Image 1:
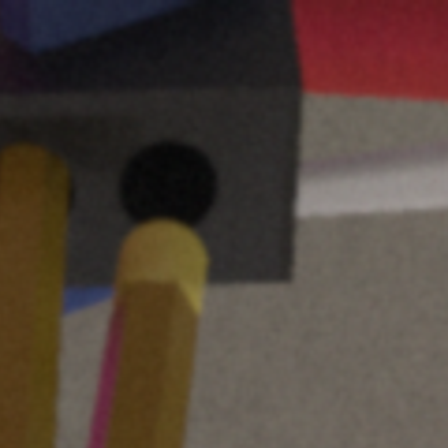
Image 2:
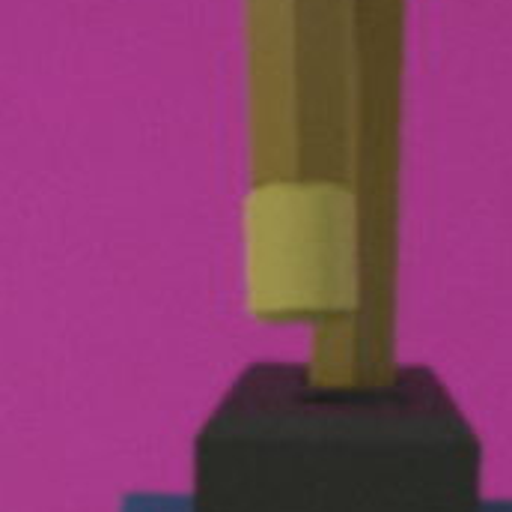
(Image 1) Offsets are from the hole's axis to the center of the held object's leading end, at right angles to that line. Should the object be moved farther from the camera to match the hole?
No
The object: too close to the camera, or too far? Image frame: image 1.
Too far
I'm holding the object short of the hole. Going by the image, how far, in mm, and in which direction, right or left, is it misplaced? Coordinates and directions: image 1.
0.6 mm, left
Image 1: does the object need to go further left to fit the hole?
no
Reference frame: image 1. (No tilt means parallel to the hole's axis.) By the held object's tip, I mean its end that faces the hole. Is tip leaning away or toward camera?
toward
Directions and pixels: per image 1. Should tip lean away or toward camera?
away
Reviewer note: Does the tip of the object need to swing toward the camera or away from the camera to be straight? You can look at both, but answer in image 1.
The tip needs to swing 2° away from the camera.
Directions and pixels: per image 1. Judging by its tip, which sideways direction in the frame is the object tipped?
Right
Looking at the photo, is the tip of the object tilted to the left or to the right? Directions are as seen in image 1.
To the right.
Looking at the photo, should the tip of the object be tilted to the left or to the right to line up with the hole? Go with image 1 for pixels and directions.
To the left.
